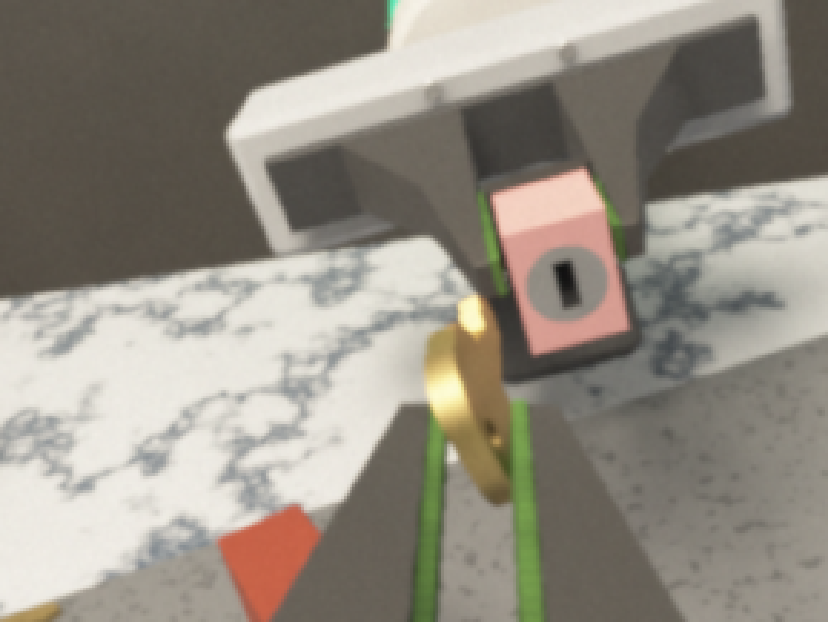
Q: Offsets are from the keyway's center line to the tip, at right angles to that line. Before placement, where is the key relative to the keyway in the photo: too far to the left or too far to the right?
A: It's too far to the left.
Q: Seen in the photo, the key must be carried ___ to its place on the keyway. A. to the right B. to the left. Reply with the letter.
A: A
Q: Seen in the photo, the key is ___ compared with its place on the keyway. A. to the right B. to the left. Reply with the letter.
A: B
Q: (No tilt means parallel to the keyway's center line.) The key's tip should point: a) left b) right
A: a
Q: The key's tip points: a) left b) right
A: b
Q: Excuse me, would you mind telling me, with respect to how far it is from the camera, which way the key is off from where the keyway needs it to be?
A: Too near the camera
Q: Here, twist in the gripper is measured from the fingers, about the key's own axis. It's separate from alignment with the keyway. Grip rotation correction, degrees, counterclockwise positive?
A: -27°
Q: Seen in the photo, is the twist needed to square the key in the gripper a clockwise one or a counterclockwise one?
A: It's a clockwise twist.
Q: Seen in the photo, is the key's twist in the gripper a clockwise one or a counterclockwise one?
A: It's a counterclockwise twist.
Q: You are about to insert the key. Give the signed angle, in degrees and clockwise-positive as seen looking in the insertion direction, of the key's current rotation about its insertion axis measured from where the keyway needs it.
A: -11°
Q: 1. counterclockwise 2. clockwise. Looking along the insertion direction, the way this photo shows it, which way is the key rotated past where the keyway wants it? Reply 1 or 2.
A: 1
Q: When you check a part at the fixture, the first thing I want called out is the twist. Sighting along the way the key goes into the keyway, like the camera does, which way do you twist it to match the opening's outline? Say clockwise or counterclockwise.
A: clockwise
